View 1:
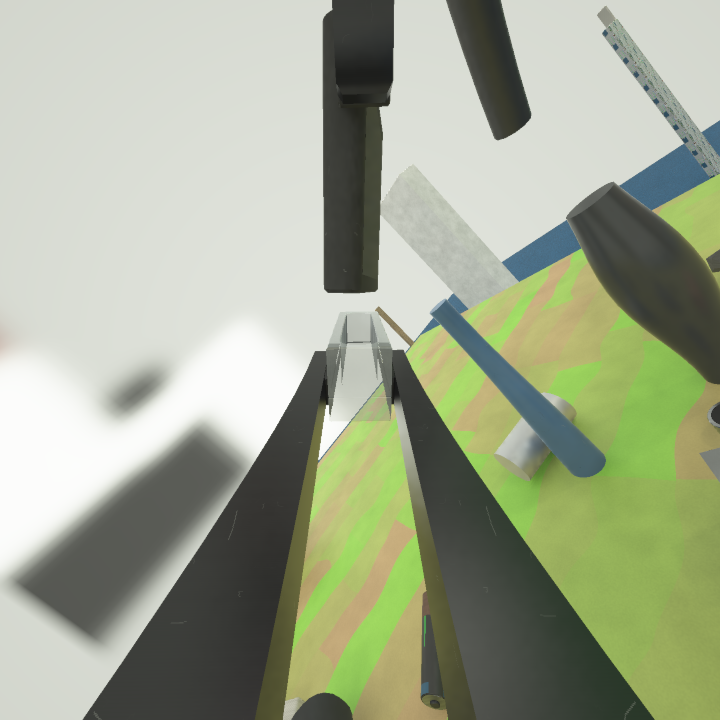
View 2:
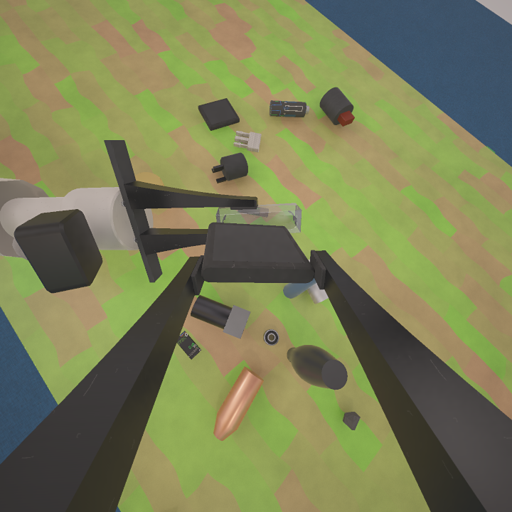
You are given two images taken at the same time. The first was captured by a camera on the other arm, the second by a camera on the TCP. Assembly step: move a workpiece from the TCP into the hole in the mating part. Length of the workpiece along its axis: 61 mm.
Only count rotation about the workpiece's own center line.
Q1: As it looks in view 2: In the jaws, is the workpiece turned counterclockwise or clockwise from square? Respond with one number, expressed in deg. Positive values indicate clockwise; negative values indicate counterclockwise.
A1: 8.7
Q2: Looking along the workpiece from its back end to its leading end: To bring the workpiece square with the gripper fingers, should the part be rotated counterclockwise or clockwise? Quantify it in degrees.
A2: Counterclockwise, 8.7°
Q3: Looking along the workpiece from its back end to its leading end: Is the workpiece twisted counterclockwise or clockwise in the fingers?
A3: Clockwise
